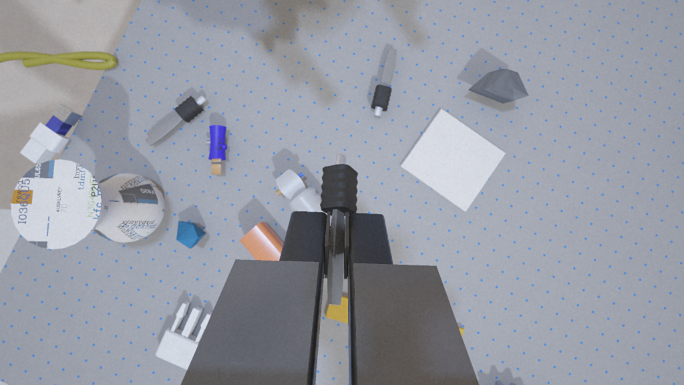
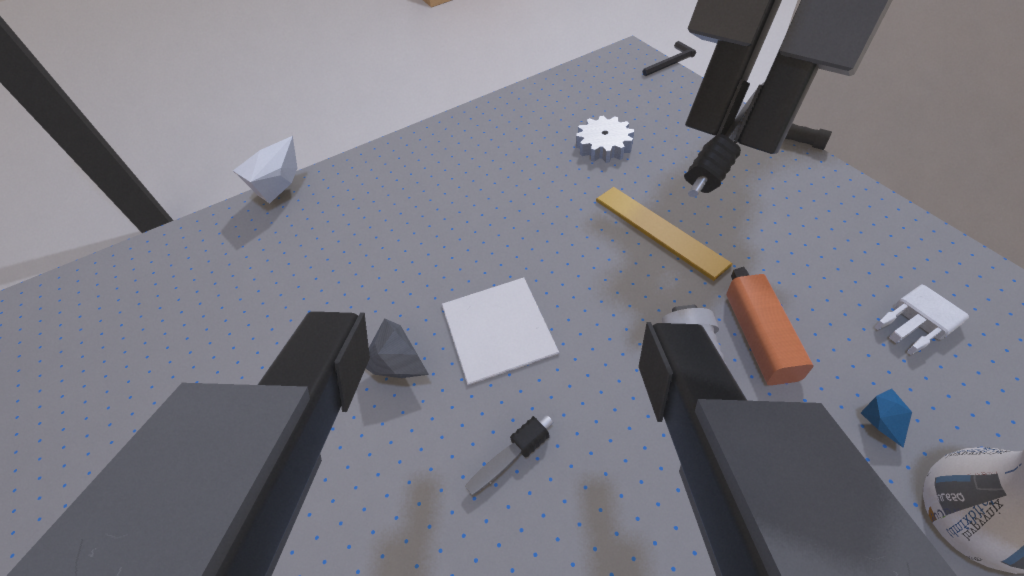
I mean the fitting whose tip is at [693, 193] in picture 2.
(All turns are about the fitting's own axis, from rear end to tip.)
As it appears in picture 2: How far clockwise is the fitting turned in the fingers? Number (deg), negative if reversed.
+28.3
